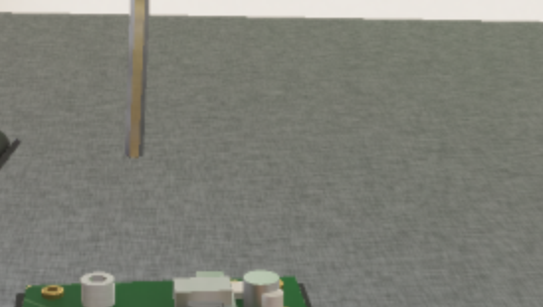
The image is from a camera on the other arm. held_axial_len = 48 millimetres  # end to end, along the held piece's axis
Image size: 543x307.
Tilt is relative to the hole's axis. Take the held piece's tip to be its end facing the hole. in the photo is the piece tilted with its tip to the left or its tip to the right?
left
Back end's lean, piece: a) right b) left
a
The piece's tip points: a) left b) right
a
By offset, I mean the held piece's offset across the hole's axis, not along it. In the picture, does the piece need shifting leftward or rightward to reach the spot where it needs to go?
It needs shifting leftward.
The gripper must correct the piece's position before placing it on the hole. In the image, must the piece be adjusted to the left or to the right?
To the left
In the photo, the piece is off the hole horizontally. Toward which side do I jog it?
The left side
